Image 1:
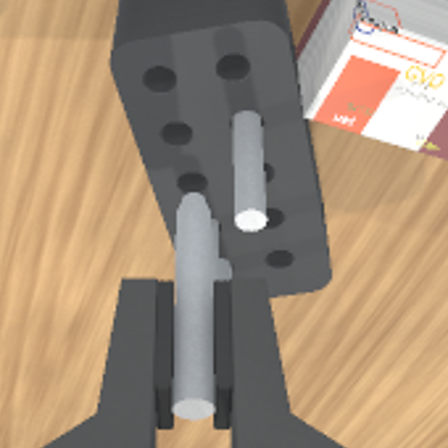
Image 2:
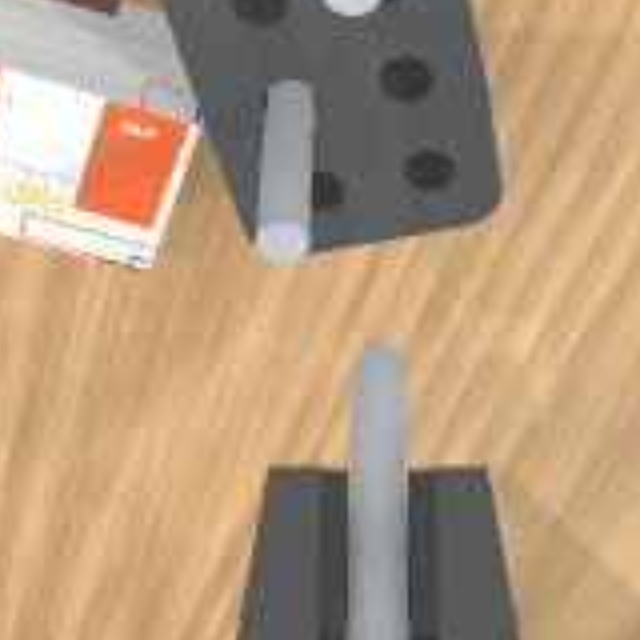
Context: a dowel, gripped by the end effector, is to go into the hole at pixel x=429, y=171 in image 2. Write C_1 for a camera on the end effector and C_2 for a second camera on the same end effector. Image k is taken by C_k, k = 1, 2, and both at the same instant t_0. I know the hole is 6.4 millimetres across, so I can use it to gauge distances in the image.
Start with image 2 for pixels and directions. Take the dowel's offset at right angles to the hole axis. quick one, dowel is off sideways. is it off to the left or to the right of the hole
to the left
